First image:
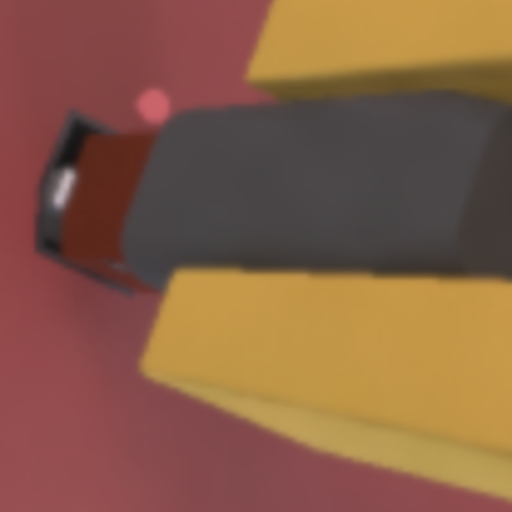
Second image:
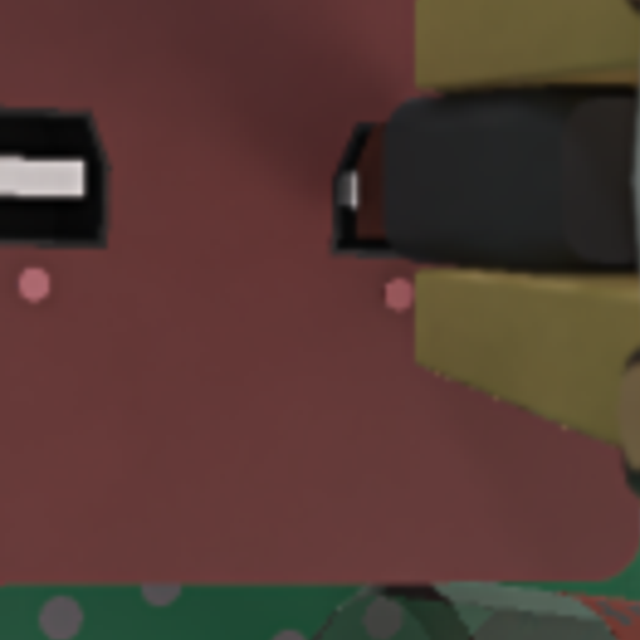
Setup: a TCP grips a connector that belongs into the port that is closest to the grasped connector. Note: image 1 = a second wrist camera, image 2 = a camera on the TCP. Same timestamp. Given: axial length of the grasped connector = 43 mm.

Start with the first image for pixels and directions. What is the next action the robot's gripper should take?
Swing the connector's rear end 3.1° toward the top of the picture and 4.0° toward the viewer, pivoting on its tip. Roll it 2.0° clockwise, as seen from its rear end. Shift the connector 0.7 mm toward the top of the picture. Then guide it straight in.
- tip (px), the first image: [121, 218]
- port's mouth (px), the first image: [111, 207]
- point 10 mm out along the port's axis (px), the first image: [177, 199]
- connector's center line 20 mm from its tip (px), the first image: [291, 218]
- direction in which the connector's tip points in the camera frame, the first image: [-0.51, 0.00, 0.86]
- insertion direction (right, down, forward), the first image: [-0.44, 0.04, 0.90]
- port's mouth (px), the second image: [401, 191]
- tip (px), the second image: [414, 179]
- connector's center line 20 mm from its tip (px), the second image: [507, 180]
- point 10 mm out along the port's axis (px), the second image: [457, 194]
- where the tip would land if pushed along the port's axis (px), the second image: [401, 179]
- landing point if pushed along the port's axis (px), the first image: [106, 220]
